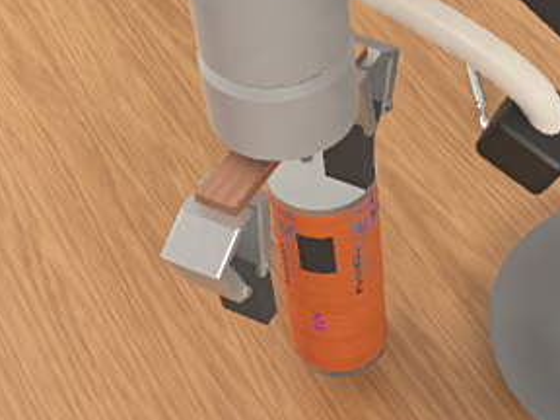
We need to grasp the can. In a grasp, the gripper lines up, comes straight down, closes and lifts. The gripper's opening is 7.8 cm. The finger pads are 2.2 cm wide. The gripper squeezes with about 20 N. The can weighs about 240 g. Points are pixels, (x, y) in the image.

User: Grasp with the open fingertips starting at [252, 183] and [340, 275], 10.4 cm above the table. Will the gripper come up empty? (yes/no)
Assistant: no
